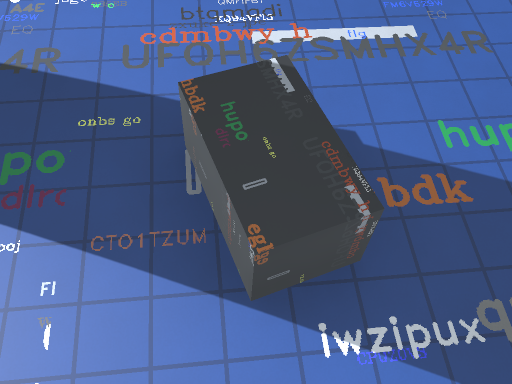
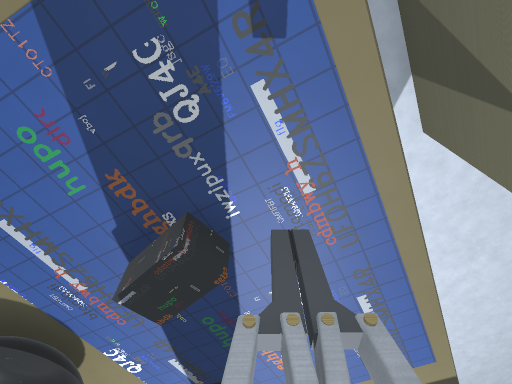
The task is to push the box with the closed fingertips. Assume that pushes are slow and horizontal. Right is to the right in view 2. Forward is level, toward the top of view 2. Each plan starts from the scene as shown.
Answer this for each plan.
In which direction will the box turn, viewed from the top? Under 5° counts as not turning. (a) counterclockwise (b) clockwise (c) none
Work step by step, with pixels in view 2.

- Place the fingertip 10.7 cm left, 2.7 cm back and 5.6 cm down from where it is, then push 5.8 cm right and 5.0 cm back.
Center of mass: (173, 270)
Path: (128, 217) to (215, 266)
Looking along the push, its line passes 3.6 cm left of the center of mass.
Pushing on the left turns it clockwise.
Answer: b

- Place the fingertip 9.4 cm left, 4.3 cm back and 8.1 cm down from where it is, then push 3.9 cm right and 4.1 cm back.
Center of mass: (173, 270)
Path: (159, 214) to (210, 251)
Looking along the push, its line passes 2.8 cm left of the center of mass.
Pushing on the left turns it clockwise.
Answer: b

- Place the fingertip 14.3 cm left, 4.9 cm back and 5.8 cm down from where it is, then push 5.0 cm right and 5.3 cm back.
Center of mass: (173, 270)
Path: (87, 240) to (164, 287)
Looking along the push, its line passes 1.2 cm right of the center of mass.
Pushing on the right turns it counterclockwise.
Answer: a

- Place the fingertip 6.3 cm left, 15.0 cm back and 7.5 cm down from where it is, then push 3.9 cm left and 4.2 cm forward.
Center of mass: (173, 270)
Path: (207, 305) to (160, 276)
Looking along the push, its line passes 2.2 cm left of the center of mass.
Pushing on the left turns it clockwise.
Answer: b

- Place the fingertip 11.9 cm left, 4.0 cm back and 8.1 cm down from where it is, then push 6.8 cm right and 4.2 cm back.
Center of mass: (173, 270)
Path: (127, 212) to (215, 250)
Looking along the push, its line passes 2.7 cm left of the center of mass.
Pushing on the left turns it clockwise.
Answer: b
